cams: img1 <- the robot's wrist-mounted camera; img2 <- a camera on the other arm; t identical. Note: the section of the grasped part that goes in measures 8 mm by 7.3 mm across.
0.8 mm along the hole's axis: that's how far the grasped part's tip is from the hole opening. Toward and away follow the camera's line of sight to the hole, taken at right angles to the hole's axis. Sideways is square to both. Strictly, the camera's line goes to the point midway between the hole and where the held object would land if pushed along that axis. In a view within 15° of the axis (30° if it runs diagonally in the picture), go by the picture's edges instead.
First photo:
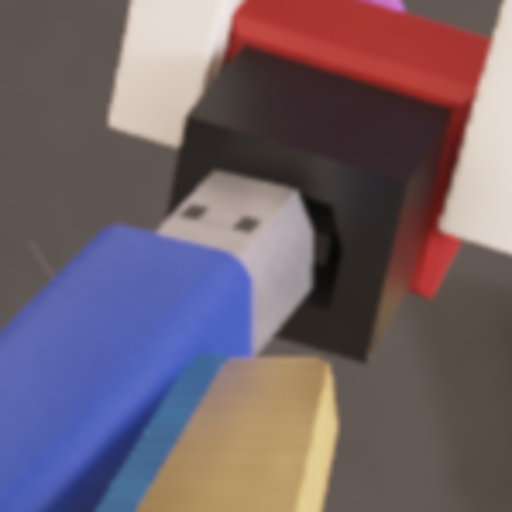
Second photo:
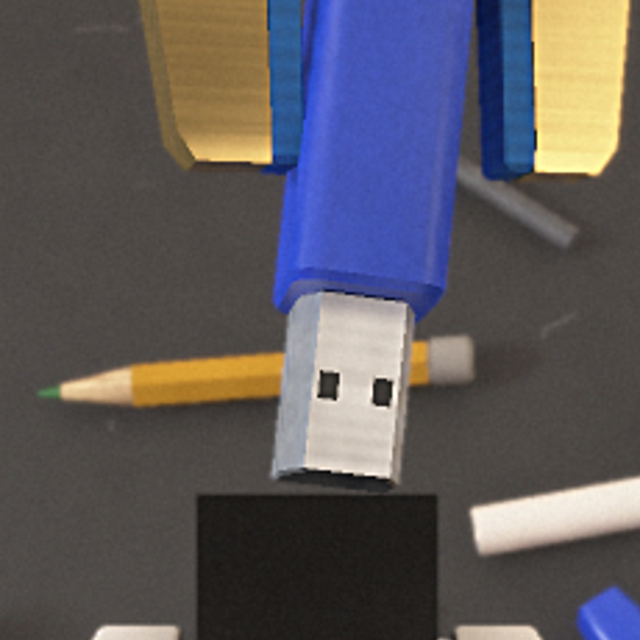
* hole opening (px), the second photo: (315, 495)
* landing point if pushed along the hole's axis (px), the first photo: (260, 220)
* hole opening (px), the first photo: (277, 242)
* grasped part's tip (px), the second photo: (337, 482)
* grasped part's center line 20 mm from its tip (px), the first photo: (119, 380)
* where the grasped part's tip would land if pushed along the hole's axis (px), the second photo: (337, 495)

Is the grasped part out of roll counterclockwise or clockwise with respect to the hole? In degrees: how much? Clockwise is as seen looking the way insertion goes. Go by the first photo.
8° counterclockwise

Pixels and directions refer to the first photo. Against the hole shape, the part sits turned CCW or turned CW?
CCW
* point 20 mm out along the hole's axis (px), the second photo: (315, 198)

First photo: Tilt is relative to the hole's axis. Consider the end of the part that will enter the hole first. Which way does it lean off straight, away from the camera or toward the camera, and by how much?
Toward the camera, 7°

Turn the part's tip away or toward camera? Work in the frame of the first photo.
away
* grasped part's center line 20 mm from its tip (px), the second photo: (367, 190)
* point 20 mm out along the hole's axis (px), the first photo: (182, 384)
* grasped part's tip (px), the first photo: (256, 226)

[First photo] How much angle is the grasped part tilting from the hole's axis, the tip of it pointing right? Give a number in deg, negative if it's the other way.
4

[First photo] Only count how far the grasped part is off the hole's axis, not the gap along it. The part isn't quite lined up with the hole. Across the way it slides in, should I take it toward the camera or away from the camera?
away

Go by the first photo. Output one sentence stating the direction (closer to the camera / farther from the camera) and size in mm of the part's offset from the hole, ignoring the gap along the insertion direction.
The part is 0.7 mm closer to the camera.

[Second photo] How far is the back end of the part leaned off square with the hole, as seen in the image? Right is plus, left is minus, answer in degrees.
6°
